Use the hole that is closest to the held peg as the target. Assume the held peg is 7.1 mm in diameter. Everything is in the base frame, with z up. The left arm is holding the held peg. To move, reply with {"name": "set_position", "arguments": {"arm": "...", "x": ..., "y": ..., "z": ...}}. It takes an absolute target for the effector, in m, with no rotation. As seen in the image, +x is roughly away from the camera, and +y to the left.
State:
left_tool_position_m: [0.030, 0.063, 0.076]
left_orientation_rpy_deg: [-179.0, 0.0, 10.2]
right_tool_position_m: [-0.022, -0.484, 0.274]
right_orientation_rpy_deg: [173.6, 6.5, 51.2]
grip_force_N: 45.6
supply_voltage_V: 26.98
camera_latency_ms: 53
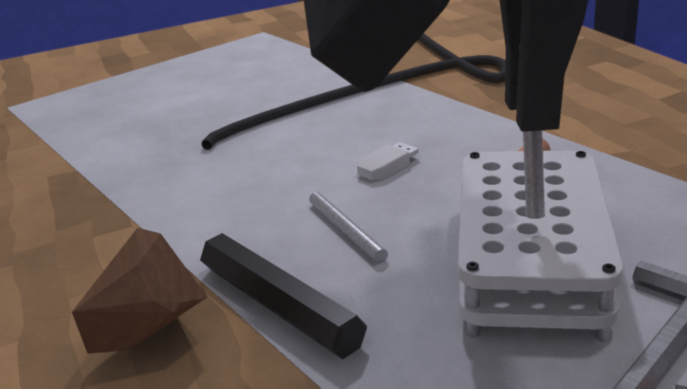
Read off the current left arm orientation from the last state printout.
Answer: [-179.0, 0.0, 10.2]

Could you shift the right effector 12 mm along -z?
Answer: {"name": "set_position", "arguments": {"arm": "right", "x": -0.022, "y": -0.484, "z": 0.262}}

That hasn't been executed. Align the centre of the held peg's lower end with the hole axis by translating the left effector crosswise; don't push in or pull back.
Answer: {"name": "set_position", "arguments": {"arm": "left", "x": 0.032, "y": 0.066, "z": 0.076}}
